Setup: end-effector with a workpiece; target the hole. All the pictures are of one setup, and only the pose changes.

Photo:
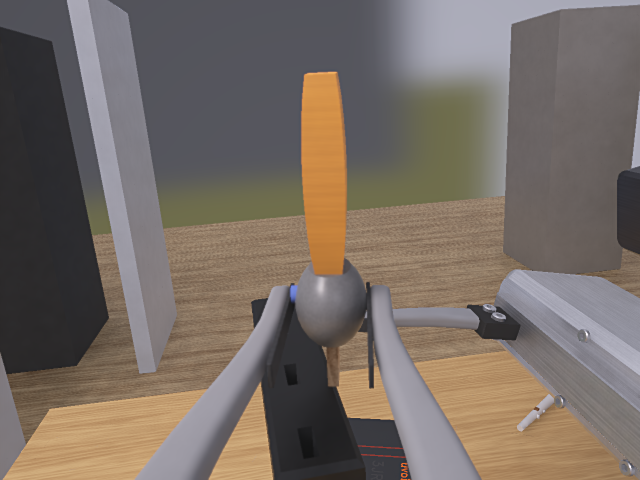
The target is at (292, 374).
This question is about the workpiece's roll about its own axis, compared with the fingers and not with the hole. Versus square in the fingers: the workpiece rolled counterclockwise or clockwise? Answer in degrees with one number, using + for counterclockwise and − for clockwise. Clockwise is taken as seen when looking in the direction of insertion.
0

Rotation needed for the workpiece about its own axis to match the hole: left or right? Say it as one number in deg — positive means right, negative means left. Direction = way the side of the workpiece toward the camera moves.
15

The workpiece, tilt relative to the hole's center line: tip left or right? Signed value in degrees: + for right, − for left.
0

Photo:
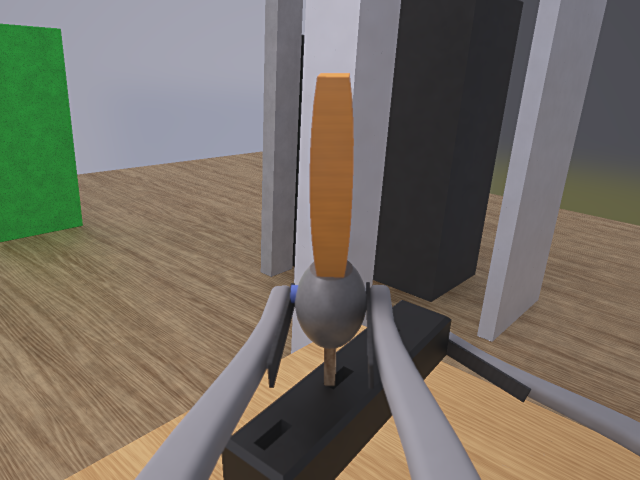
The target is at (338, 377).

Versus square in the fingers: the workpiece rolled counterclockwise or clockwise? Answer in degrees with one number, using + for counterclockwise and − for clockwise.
0

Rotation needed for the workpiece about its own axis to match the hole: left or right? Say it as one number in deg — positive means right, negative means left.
-33

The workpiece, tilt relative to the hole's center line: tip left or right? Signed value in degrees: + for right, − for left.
1

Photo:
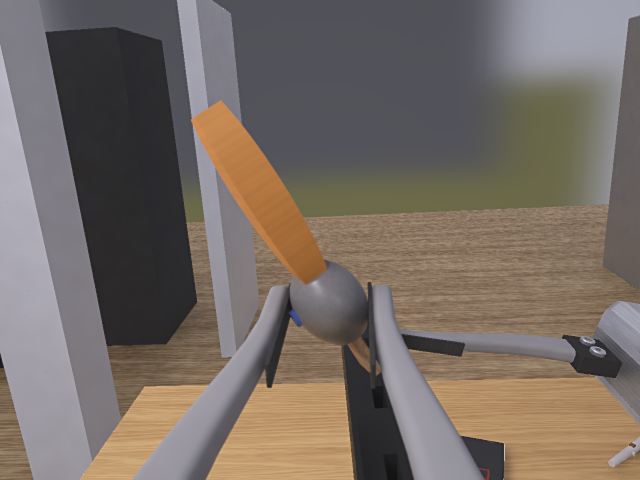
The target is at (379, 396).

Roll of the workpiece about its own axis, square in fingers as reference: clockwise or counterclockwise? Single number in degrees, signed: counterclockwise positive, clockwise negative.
28

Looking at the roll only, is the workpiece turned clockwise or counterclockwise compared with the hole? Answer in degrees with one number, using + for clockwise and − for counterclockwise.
-22

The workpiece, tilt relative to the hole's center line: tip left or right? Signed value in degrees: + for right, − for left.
27

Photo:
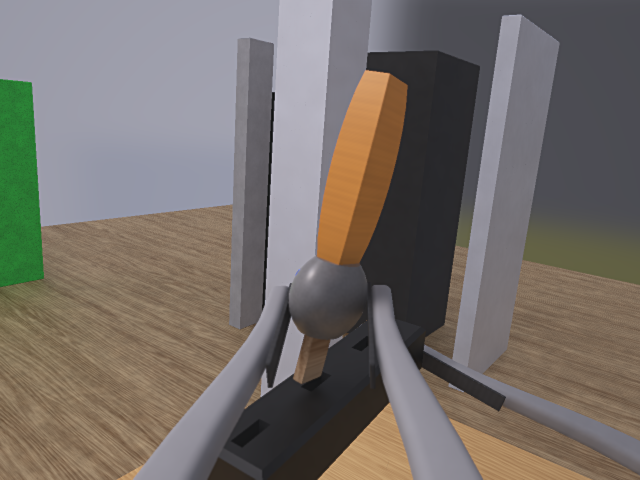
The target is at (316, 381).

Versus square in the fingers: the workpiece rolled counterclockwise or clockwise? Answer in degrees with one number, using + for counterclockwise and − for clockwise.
-30

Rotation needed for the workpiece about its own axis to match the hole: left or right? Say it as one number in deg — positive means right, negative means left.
1

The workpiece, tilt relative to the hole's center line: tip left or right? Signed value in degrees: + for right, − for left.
-12

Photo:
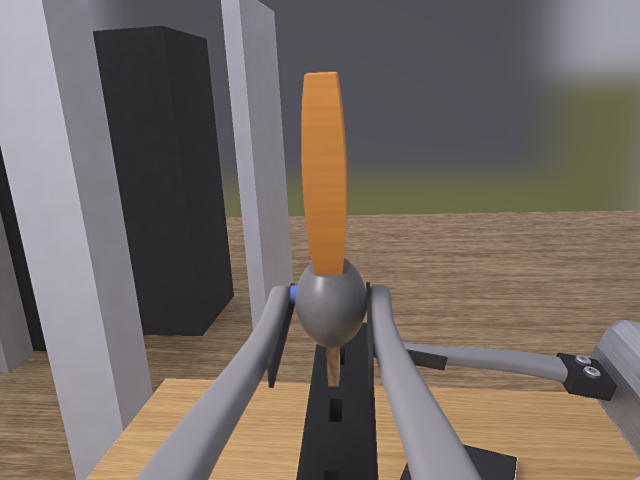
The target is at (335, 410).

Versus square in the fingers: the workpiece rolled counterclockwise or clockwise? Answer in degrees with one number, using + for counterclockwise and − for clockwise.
0

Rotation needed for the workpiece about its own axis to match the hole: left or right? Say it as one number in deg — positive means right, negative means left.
0

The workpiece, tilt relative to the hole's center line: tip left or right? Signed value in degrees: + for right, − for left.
0

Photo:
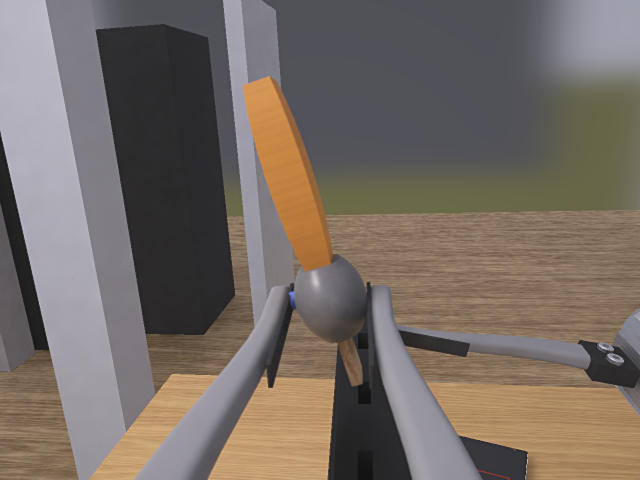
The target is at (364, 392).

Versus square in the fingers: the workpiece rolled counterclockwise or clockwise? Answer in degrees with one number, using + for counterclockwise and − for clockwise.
0

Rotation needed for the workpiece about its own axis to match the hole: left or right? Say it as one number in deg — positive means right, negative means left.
-1

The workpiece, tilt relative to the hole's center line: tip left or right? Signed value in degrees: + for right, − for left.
16

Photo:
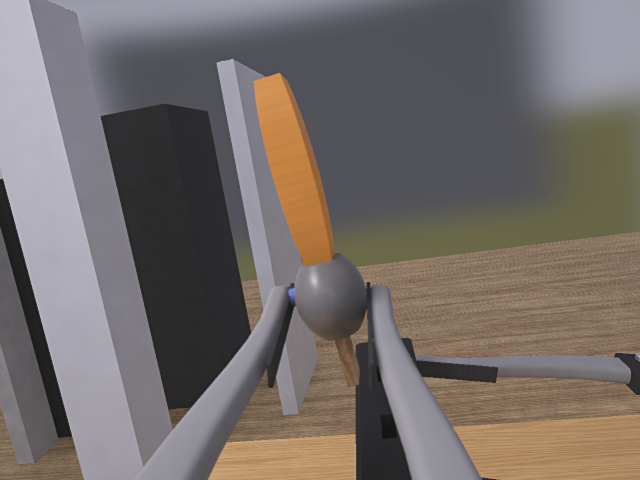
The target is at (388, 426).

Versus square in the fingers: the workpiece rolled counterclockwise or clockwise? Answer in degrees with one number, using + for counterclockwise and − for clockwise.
-1

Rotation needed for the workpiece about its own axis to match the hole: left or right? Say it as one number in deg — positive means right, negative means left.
1

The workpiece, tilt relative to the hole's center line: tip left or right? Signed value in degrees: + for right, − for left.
7

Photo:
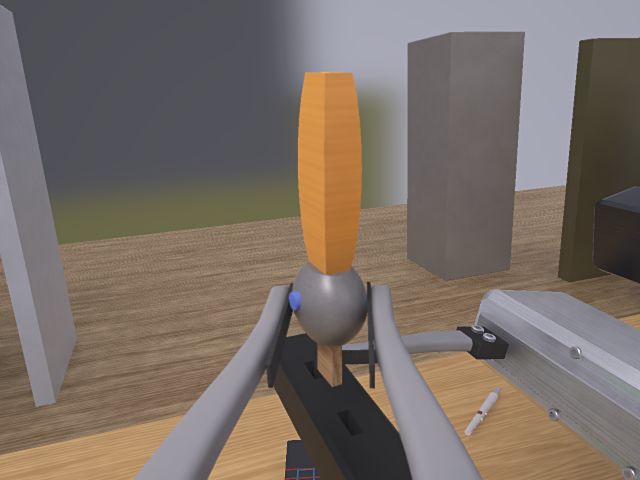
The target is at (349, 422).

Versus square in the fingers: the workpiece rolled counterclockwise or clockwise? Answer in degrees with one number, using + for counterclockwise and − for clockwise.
30

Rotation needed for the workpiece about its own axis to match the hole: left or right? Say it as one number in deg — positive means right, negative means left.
-4

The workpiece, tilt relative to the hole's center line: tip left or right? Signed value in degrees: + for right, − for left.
0
